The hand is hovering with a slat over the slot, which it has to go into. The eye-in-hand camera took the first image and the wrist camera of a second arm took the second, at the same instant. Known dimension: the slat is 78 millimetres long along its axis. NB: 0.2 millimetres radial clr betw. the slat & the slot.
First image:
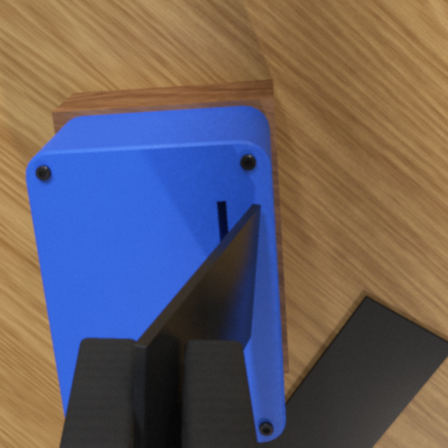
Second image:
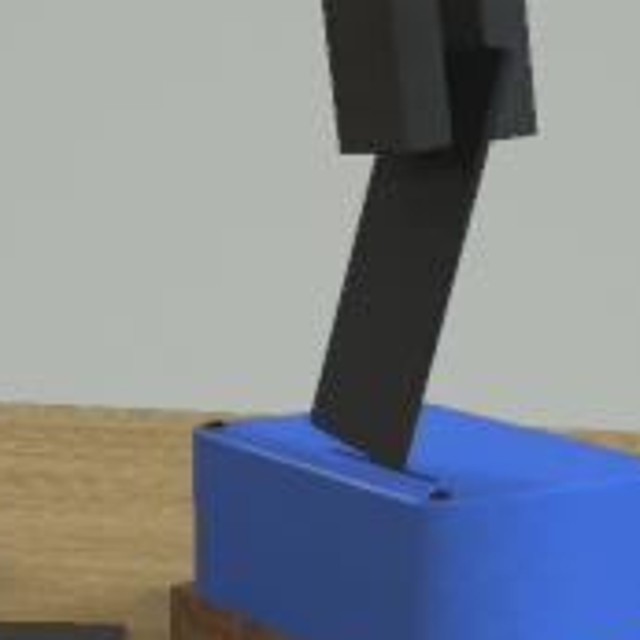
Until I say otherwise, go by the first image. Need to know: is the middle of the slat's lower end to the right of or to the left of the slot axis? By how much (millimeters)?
6.6 mm right

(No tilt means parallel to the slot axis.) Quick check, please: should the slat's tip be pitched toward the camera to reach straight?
Yes

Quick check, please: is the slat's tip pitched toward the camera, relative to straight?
No

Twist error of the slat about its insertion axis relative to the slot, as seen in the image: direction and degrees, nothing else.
clockwise 7.0°

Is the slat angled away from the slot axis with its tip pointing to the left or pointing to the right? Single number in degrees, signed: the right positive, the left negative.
12.8

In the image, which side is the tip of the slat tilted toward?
Right

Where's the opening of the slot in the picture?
(226, 265)

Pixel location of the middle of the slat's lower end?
(252, 271)

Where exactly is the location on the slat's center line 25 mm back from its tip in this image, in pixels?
(226, 311)

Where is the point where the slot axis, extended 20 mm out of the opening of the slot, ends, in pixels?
(222, 304)

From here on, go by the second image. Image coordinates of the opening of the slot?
(381, 464)

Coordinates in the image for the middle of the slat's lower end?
(353, 447)

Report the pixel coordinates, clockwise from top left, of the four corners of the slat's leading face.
(307, 423), (316, 425), (403, 473), (394, 472)

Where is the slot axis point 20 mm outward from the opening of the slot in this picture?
(383, 362)

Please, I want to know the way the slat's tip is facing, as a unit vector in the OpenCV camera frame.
[-0.25, 0.95, 0.18]

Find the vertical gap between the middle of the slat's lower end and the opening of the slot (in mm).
4.0

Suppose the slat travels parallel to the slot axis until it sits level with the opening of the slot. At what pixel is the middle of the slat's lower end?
(353, 468)

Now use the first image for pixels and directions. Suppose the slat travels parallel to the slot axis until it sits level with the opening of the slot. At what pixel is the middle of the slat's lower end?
(252, 264)

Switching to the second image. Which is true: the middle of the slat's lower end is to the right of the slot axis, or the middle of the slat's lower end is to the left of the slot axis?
left
